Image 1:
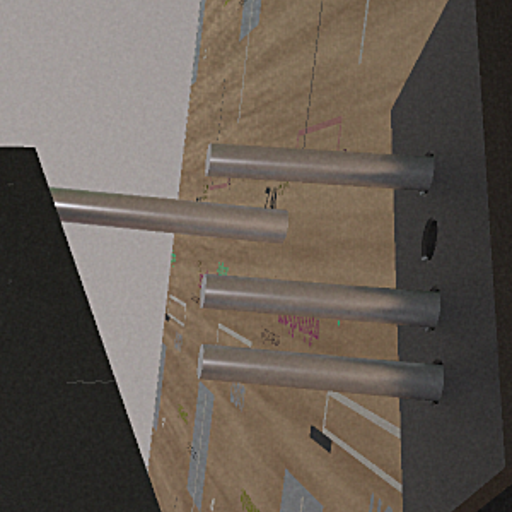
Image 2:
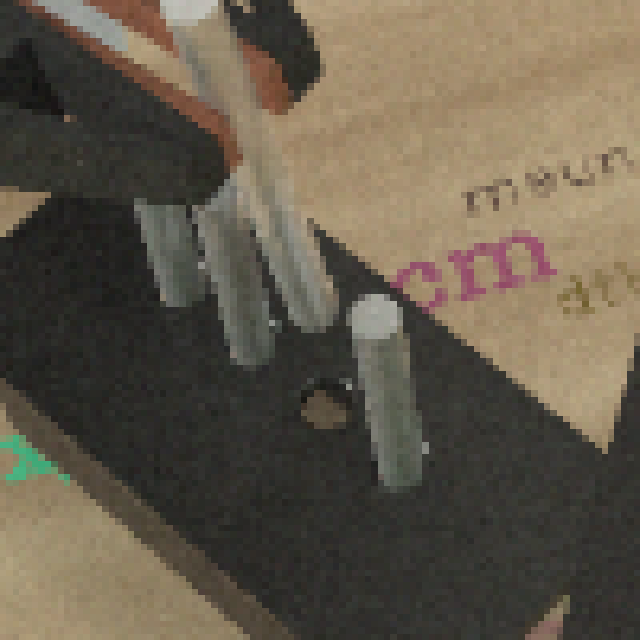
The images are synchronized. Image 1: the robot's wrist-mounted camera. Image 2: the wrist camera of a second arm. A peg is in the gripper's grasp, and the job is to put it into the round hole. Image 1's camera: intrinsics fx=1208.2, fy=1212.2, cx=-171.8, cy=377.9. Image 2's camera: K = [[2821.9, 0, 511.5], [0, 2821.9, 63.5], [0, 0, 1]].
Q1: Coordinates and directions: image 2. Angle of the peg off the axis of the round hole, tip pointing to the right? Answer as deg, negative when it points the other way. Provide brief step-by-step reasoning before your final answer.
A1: Tip at (314, 308)
30 mm back along its center line: (238, 120)
If it were straight, that would be at (270, 101)
The difference has a component of 34.7 px to the left
At about 13.99 px/mm, that's 34.7 / 13.99 = 2.5 mm
Its tail end leans asin(2.5 / 30) = 5° that way, so its tip points to the right
So: 5
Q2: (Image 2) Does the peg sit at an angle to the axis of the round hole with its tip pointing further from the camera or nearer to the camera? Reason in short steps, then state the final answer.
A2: Tip at (314, 308)
30 mm back along its center line: (238, 120)
If it were straight, that would be at (270, 101)
The difference has a component of 11.3 px nearer to the camera
At about 11.46 px/mm, that's 11.3 / 11.46 = 1.0 mm
Its tail end leans asin(1.0 / 30) = 2° that way, so its tip points further from the camera
So: Further
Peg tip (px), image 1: (283, 227)
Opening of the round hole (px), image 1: (429, 239)
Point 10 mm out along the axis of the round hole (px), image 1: (337, 233)
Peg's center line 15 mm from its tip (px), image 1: (154, 214)
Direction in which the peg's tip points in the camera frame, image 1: [0.99, 0.11, -0.07]
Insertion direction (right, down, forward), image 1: [0.98, 0.10, -0.16]
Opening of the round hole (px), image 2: (326, 401)
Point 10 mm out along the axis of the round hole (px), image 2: (313, 344)
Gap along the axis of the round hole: 16.0 mm
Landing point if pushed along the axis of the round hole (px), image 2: (335, 402)
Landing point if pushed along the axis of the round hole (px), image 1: (427, 237)
